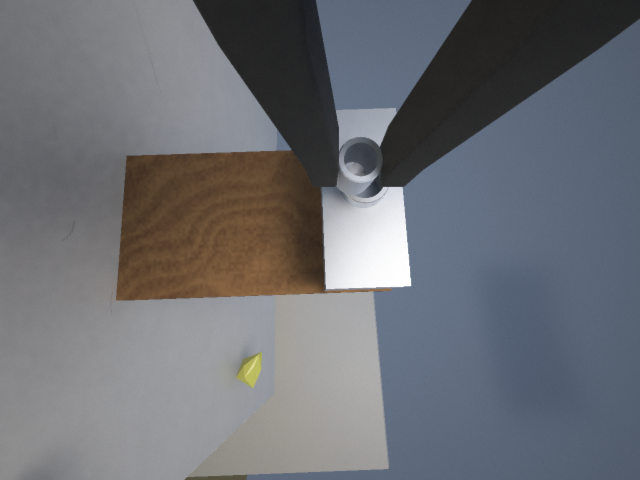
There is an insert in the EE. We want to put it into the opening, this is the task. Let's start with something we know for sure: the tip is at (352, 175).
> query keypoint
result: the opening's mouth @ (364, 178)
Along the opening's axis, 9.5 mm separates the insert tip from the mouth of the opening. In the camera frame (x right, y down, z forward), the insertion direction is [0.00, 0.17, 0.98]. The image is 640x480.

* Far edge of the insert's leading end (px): (358, 158)
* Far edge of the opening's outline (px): (370, 161)
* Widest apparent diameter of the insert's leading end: 38 px
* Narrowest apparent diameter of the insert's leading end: 37 px
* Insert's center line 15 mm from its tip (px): (356, 167)
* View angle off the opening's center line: 22°
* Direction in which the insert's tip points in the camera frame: [-0.02, 0.02, 1.00]
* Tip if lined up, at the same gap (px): (368, 170)
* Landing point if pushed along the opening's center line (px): (350, 183)

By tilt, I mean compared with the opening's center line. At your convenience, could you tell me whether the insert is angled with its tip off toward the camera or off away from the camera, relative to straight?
Away

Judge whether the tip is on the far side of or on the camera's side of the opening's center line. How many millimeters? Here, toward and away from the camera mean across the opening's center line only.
4 mm to the camera's side

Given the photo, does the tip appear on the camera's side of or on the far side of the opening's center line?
Camera's side

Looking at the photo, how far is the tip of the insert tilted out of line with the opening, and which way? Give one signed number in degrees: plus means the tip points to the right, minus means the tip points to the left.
-4°

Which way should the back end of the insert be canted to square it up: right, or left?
It should be canted left.
